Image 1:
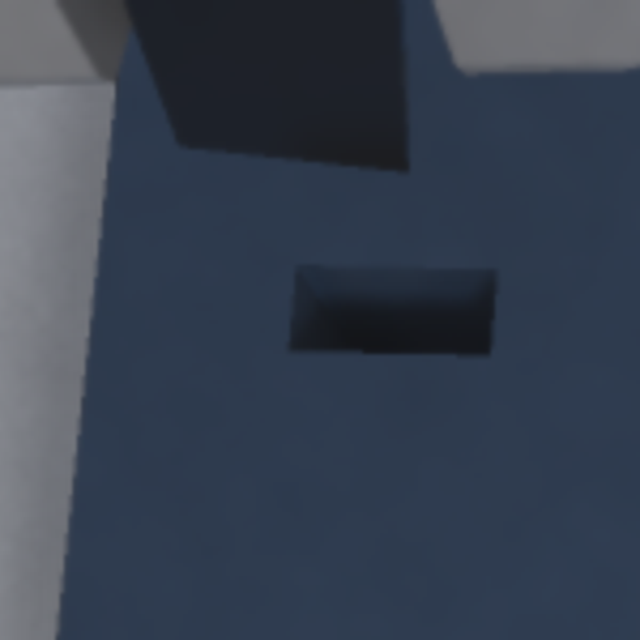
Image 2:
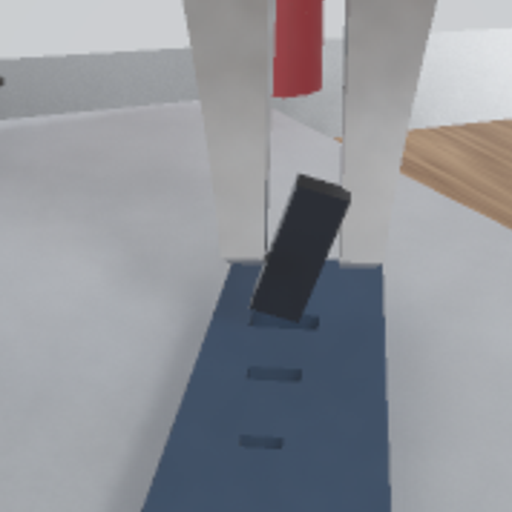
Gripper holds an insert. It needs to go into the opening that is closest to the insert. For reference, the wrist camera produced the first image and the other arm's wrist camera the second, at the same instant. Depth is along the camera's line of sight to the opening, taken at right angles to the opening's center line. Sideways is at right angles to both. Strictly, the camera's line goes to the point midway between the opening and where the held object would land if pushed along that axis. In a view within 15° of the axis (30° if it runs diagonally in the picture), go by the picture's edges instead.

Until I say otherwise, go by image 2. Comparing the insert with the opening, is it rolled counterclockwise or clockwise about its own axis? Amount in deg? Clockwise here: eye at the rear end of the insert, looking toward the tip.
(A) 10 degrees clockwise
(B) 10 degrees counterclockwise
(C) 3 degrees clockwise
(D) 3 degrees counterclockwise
D
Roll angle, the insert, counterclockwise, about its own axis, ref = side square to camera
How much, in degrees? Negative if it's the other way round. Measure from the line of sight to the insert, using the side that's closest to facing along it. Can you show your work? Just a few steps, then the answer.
Across its tip, its midline runs from [250, 302] to [299, 316]
Square to the camera, that would run from [251, 299] to [298, 318]
So it's rolled about 9° counterclockwise
=> 9
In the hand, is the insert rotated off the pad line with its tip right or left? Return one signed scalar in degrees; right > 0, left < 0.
-17
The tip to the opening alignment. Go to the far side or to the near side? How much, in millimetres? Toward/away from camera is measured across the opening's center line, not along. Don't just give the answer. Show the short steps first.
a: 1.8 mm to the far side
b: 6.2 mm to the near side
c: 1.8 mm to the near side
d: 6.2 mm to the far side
Image 2: tip at [274, 309], opening at [274, 374]
Image 1: tip at [295, 113], opening at [393, 310]
Let g be the gap along the axis, d the offset away from image 2's camera, and s the offset to the right in image 2
s ≈ -0.1 mm
In image 2 it looks 11.0 mm out along the axis: 0.85 g + 0.52 d = 11.0
In image 1 it looks 0.8 mm across the axis (right is positive): 0.48 d + 0.88 s = 0.8
Solving: g = 11.8 mm, d = 1.8 mm
=> c
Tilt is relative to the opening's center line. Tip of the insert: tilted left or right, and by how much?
Left by 16°
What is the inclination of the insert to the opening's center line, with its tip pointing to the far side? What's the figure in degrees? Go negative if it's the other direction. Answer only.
15
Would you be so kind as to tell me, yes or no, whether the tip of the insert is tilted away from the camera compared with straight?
Yes
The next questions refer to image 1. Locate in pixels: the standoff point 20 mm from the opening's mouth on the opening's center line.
[211, 13]
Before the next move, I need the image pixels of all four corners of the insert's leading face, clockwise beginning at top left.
[176, 52], [408, 80], [409, 173], [178, 147]
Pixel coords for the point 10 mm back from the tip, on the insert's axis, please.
[272, 7]
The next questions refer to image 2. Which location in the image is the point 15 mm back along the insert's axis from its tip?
[301, 244]
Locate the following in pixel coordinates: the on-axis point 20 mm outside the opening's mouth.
[275, 270]
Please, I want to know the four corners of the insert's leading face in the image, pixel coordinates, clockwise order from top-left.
[251, 295], [300, 309], [298, 323], [249, 309]
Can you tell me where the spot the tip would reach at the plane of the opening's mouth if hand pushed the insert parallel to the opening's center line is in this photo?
[274, 369]
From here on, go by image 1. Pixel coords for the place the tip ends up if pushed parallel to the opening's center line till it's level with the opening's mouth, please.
[391, 275]
